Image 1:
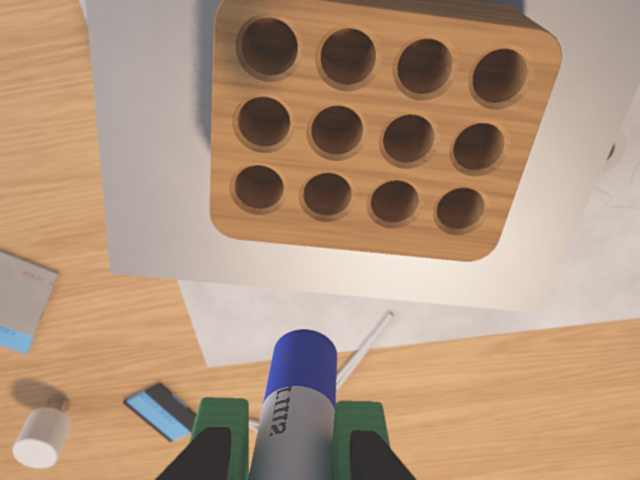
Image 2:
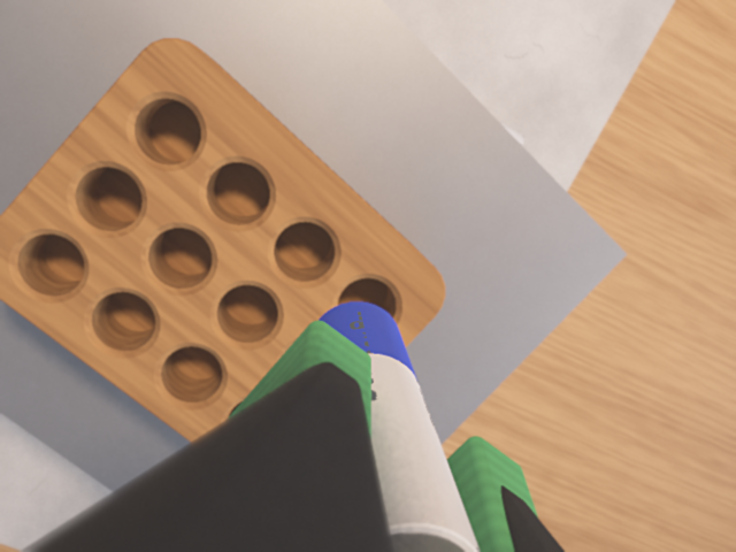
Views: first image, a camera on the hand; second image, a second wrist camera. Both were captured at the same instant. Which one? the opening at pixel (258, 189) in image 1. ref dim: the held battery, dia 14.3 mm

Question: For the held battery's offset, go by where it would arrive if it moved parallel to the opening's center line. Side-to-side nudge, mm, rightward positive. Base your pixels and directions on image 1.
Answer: -15.8 mm

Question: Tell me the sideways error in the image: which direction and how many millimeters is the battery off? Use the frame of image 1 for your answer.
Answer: Right, 15.8 mm

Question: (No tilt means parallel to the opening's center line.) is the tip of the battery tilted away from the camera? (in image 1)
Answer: yes

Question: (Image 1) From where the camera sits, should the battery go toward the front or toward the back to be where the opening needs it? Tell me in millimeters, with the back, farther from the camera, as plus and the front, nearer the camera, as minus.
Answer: -3.6 mm

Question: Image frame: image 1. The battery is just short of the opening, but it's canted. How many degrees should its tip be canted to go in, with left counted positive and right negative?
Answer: +4°

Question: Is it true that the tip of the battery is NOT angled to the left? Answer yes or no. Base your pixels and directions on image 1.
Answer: yes
